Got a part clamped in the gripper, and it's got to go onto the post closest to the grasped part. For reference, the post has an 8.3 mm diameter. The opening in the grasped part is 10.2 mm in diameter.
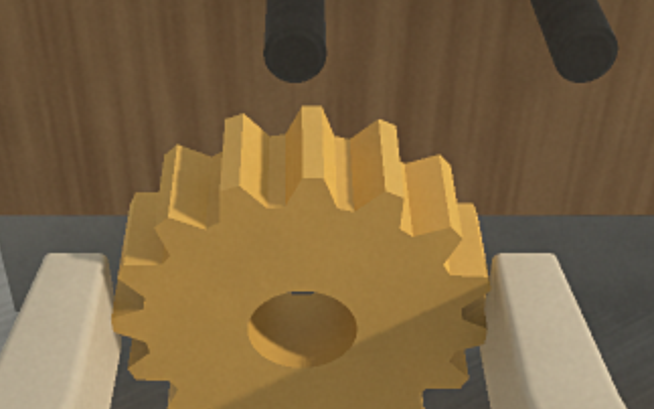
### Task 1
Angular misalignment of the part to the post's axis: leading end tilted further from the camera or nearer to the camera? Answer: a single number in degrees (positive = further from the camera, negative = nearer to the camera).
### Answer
-4
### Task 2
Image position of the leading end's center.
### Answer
[301, 257]
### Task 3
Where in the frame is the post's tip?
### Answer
[295, 57]
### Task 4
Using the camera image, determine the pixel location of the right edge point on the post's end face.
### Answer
[318, 58]
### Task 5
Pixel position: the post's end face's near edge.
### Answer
[295, 35]
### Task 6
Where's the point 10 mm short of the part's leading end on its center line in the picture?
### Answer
[302, 329]
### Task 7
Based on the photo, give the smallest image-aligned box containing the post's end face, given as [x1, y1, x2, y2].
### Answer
[271, 35, 318, 79]
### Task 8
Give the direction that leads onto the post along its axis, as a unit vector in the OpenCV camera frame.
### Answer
[0.00, -0.68, 0.73]
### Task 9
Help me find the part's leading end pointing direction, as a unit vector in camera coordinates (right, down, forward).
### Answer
[0.00, -0.74, 0.68]
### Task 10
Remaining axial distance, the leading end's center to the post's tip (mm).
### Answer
43 mm
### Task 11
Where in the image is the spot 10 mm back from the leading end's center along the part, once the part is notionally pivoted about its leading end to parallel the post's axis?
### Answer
[301, 323]
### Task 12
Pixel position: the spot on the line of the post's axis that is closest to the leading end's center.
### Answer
[293, 259]
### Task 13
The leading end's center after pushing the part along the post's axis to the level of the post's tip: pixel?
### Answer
[301, 56]
